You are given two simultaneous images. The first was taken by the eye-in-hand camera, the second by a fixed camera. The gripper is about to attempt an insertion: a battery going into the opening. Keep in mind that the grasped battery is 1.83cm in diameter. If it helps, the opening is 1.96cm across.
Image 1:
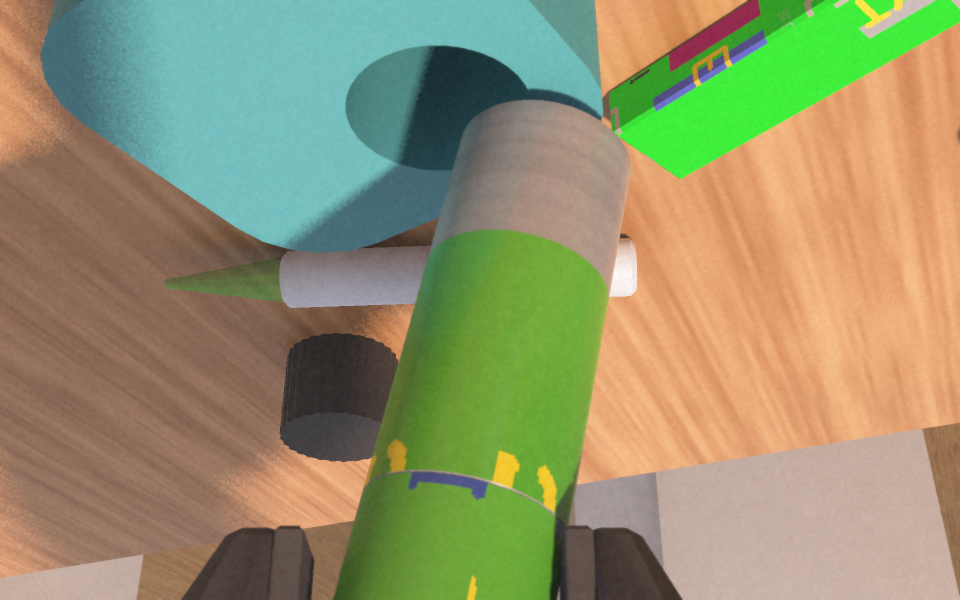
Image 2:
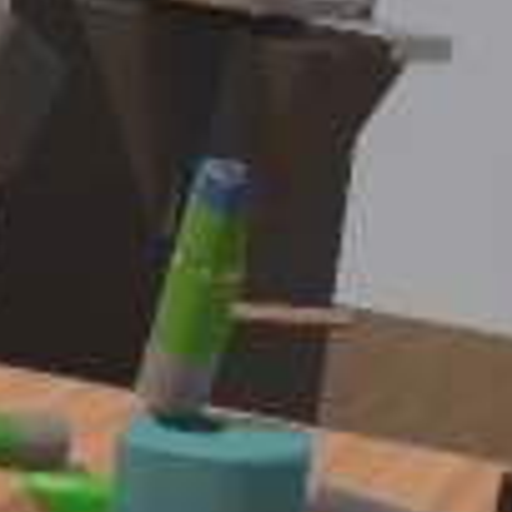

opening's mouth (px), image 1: (439, 112)
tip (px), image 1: (545, 158)
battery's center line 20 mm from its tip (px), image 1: (510, 314)
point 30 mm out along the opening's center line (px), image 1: (433, 364)
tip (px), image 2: (169, 401)
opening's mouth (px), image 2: (190, 424)
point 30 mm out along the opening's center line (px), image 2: (204, 311)
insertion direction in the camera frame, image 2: [-0.14, 0.96, 0.23]
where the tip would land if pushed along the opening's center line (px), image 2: (168, 412)
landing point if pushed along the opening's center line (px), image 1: (544, 137)

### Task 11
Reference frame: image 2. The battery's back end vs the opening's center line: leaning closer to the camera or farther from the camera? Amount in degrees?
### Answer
8.3° closer

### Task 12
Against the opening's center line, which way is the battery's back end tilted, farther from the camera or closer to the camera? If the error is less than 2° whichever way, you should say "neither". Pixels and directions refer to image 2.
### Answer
closer

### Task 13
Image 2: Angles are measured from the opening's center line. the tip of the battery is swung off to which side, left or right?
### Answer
left

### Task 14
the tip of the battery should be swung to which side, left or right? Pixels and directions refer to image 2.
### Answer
right

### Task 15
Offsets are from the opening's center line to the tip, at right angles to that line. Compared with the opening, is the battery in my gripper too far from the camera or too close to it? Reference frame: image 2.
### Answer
It's too far from the camera.
